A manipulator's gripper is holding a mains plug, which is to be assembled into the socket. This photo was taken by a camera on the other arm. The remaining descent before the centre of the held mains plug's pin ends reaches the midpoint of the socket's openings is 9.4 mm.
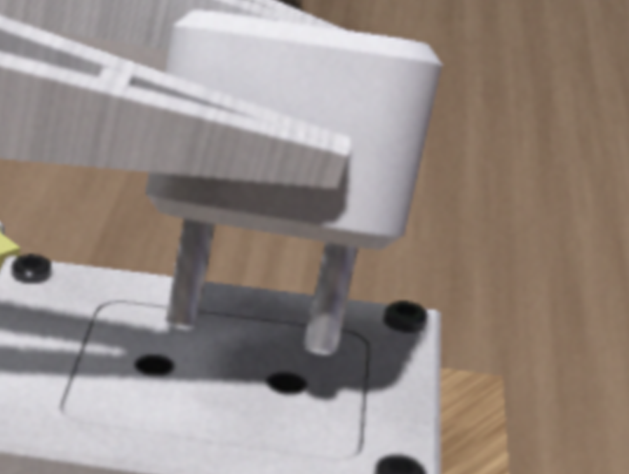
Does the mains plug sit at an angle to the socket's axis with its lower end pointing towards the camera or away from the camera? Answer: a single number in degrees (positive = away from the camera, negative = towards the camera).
-23

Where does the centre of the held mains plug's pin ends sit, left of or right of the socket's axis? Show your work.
Lower end at [249, 338], socket at [220, 374]
Gap along the axis ≈ 9.4 mm
Pushed straight in, it lands at [242, 395]
Its miss has a component of 24.4 px right
Scale that way ≈ 7.12 px/mm
Offset = 24.4 / 7.12 = 3.4 mm
Answer: right

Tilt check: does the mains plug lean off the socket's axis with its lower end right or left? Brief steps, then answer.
Lower end at [249, 338]
30 mm back along its center line: [293, 112]
If it were straight, that would be at [276, 131]
The difference has a component of 15.6 px right
At about 8.03 px/mm, that's 15.6 / 8.03 = 1.9 mm
Its top leans asin(1.9 / 30) = 4° that way, so its lower end points left
Answer: left

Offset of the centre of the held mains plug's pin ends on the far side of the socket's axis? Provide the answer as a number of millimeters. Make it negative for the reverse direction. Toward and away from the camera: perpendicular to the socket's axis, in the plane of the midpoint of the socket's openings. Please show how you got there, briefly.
Lower end at [249, 338], socket at [220, 374]
Gap along the axis ≈ 9.4 mm
Pushed straight in, it lands at [242, 395]
Its miss has a component of 18.3 px towards the camera
Scale that way ≈ 3.97 px/mm
Offset = 18.3 / 3.97 = 4.6 mm
Answer: -4.6

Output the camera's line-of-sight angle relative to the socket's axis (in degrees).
56 degrees

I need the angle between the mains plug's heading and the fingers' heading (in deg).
84 degrees
